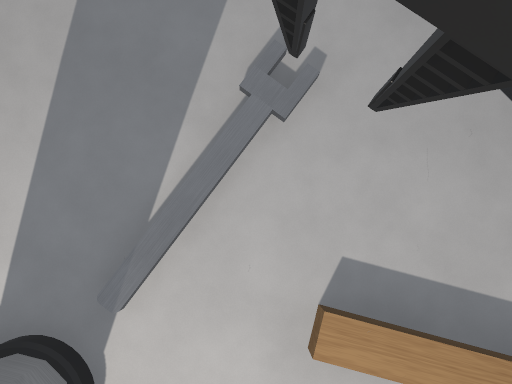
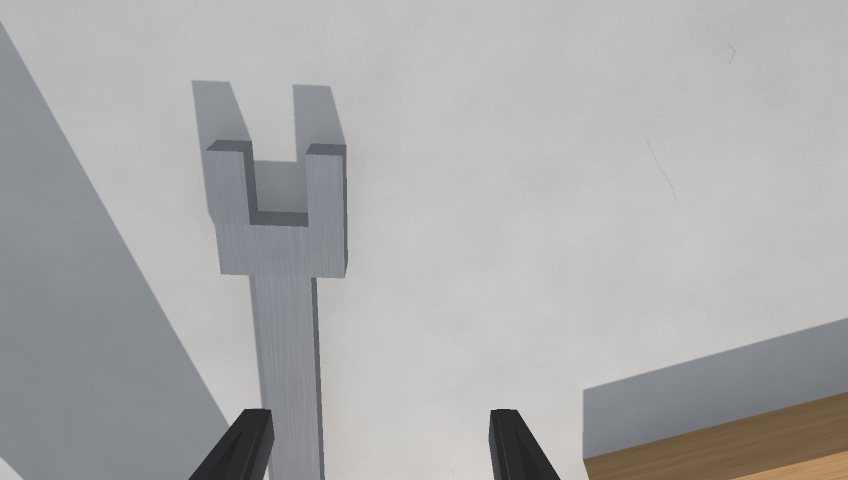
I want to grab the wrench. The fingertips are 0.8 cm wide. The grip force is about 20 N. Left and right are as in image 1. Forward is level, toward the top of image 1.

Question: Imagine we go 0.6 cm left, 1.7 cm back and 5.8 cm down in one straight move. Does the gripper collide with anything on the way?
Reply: No.
